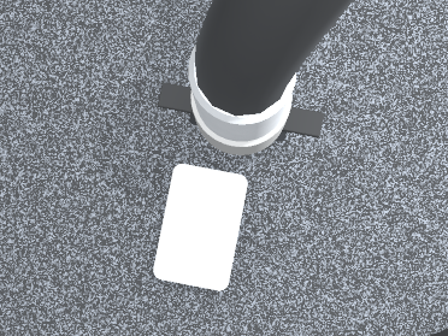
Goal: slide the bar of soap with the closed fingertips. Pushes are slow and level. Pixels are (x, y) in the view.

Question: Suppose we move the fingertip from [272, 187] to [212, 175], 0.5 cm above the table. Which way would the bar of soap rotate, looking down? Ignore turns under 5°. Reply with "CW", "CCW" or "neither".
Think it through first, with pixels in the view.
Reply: In the view, it goes mostly left.
The center of mass is at [201, 227].
The push's line passes above the center of mass.
Pushing left, above the center of mass, turns it counterclockwise.
Answer: CCW
